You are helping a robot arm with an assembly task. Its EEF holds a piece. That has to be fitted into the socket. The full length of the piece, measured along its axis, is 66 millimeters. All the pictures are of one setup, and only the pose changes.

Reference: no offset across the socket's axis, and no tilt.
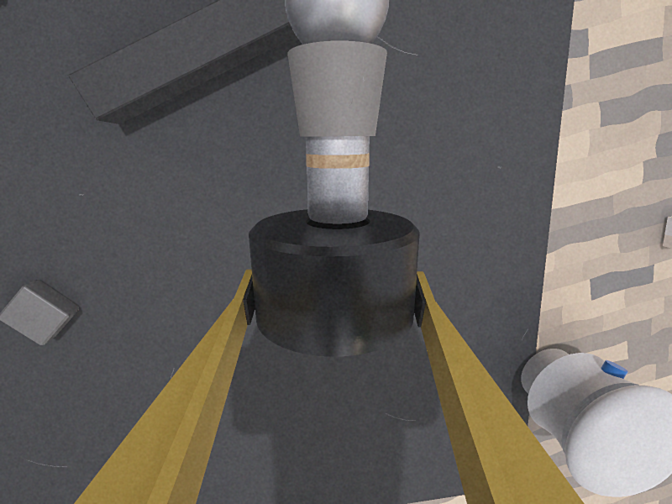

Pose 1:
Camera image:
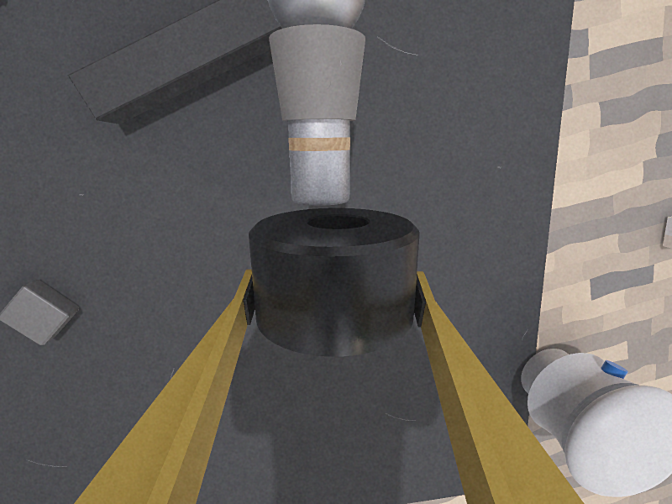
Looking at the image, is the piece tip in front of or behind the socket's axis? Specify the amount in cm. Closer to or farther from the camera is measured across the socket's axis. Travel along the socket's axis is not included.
Behind, 0.43 cm
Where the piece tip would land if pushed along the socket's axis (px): (321, 217)
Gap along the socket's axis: 0.54 cm
